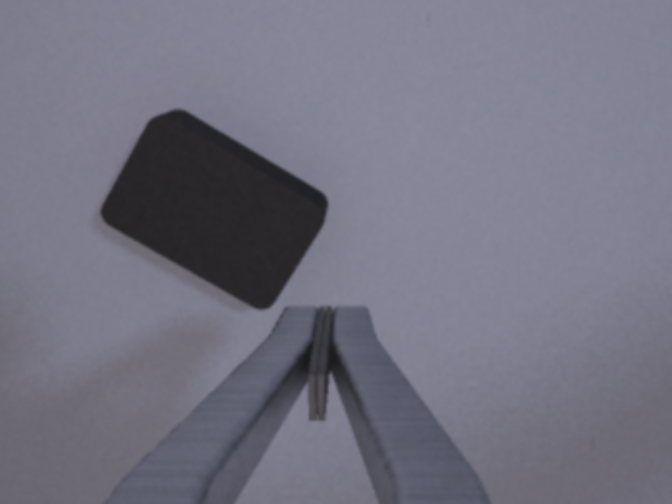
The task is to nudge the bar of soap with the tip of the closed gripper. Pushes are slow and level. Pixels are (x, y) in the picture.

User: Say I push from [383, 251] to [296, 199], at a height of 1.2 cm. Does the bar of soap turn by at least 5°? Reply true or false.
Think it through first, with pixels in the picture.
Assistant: In the picture, it goes mostly left.
The center of mass is at [219, 208].
The push's line passes above the center of mass.
Pushing left, above the center of mass, turns it counterclockwise.
Answer: true
